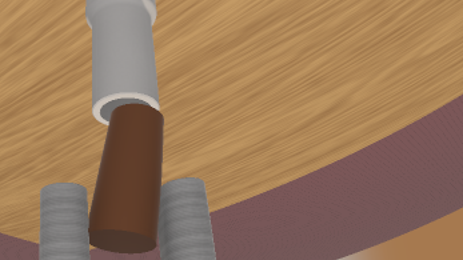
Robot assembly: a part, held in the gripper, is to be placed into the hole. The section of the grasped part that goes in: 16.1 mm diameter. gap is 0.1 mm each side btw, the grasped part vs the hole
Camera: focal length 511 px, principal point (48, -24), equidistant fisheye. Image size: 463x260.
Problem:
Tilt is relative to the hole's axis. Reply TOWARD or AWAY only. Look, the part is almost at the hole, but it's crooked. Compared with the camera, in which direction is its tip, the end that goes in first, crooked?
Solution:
AWAY

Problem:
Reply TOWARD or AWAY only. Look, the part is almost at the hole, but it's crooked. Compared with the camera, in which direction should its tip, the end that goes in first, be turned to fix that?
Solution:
TOWARD

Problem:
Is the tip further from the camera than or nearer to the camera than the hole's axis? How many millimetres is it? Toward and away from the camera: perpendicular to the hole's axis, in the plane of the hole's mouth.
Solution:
nearer, 17 mm

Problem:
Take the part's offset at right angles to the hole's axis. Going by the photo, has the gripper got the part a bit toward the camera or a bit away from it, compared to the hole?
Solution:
A bit toward the camera, 17 mm.

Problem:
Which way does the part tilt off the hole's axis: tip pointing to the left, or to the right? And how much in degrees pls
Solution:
right, 8 degrees

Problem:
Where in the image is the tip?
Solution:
(137, 118)

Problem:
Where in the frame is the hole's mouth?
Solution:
(125, 111)

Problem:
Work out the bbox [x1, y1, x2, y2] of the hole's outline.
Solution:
[99, 97, 151, 124]

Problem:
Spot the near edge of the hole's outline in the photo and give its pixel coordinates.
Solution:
(125, 97)

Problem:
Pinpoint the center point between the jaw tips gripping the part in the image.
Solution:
(122, 193)

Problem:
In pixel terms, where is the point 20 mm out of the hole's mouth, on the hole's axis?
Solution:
(127, 169)

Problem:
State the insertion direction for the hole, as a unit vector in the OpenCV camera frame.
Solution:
[0.06, -0.69, 0.72]

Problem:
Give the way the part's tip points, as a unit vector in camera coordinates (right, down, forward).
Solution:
[0.20, -0.66, 0.73]

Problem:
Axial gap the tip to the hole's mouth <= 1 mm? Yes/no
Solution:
no

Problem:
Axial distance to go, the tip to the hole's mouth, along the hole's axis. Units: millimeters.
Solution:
13 mm

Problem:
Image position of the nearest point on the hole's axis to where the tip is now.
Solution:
(127, 147)

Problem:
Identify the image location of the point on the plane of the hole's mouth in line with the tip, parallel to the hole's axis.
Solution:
(135, 80)
